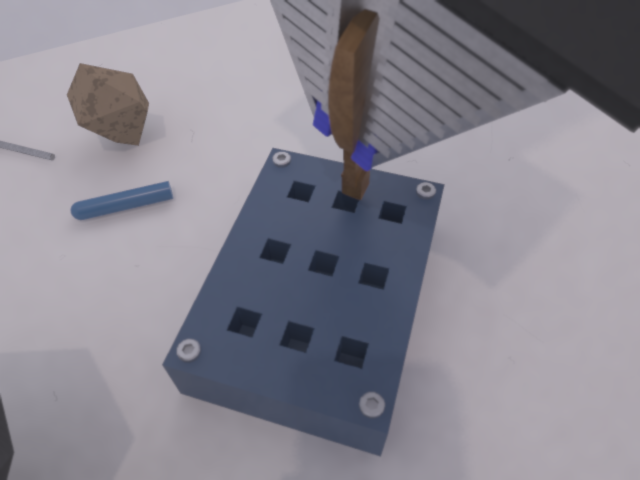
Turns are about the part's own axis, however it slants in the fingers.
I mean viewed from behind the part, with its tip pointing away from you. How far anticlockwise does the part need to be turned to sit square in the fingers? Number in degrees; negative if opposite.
-20
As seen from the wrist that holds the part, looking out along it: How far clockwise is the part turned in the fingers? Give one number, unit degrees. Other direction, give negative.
-20
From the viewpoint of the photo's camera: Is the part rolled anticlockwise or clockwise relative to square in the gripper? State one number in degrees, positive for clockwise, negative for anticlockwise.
-20
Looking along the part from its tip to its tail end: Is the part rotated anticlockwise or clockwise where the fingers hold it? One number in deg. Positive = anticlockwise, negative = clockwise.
-20
